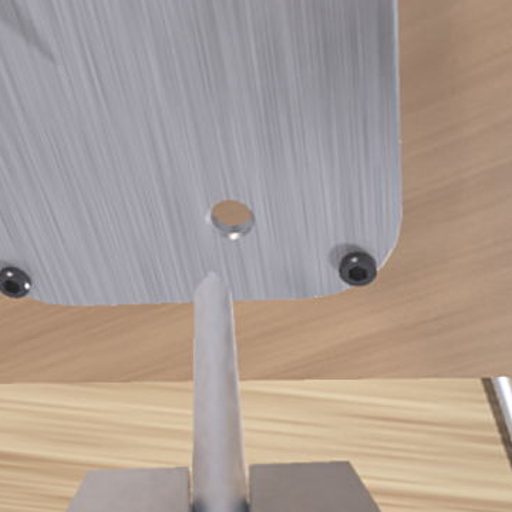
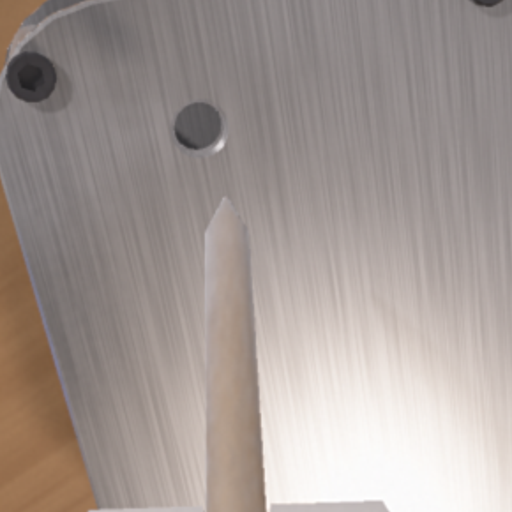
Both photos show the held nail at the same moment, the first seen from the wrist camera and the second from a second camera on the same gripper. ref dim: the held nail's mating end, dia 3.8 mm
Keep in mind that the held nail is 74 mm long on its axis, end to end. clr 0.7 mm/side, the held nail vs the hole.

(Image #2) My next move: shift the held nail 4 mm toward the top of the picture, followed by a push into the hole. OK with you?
Not yet. Swing the held nail's rear end 8° to the right and 18° toward the top of the picture, pivoting on its tip. Then make that move, and guide it straight in.
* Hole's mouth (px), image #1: (230, 219)
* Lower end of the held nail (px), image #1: (212, 273)
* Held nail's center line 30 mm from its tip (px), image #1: (217, 434)
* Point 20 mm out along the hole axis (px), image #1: (206, 337)
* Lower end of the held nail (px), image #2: (225, 199)
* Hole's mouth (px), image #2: (199, 128)
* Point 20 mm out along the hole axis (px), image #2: (235, 173)
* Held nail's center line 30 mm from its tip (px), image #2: (234, 452)
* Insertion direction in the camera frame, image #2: [-0.19, -0.40, 0.90]
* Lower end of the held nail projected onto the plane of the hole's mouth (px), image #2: (202, 164)
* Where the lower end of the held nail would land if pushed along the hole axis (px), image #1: (229, 194)
